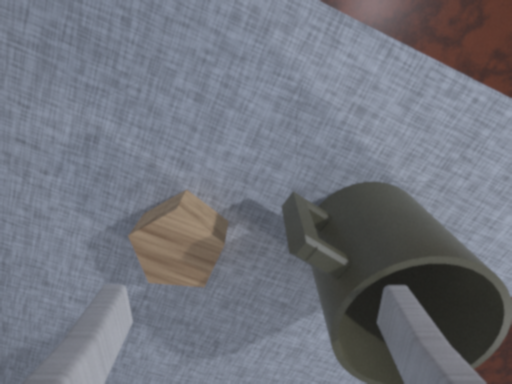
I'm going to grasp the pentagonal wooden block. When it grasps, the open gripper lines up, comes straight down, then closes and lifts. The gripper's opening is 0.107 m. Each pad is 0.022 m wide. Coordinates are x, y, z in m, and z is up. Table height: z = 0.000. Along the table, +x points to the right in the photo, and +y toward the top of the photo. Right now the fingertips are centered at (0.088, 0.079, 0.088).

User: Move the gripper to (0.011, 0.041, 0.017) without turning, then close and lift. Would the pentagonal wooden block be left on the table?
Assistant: Yes.

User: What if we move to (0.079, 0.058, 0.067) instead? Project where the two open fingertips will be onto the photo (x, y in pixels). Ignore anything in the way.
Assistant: (133, 307) and (341, 307)

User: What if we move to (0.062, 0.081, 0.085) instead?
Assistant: (71, 295) and (317, 296)

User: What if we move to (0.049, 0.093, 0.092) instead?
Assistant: (23, 283) and (292, 284)

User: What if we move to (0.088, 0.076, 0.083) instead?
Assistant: (135, 301) and (374, 302)

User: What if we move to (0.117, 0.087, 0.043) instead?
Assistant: (210, 233) and (406, 233)

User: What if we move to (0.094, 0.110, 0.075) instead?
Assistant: (143, 225) and (395, 225)

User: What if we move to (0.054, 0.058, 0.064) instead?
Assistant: (87, 302) and (292, 303)
